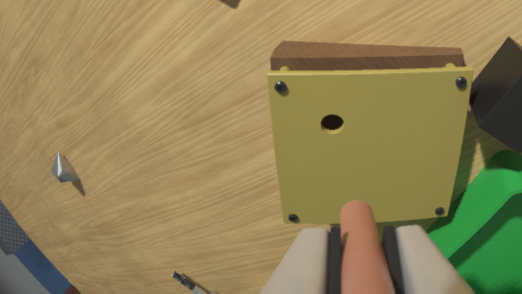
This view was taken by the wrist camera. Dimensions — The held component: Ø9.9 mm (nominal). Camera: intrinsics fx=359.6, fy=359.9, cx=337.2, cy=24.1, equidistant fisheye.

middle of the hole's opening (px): [332, 124]
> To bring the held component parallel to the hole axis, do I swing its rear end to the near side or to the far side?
far side
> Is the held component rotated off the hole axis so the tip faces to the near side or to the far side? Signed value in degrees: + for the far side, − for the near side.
23
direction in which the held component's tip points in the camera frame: [0.00, 0.14, 0.99]
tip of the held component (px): [356, 214]
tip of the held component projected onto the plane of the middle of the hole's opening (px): [348, 124]
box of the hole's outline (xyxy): [320, 114, 343, 134]
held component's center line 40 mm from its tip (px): [366, 284]
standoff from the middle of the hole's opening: 55 mm
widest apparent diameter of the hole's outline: 24 px
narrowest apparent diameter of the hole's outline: 20 px
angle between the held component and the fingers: 29°
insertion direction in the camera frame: [-0.02, -0.26, 0.97]
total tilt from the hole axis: 23°
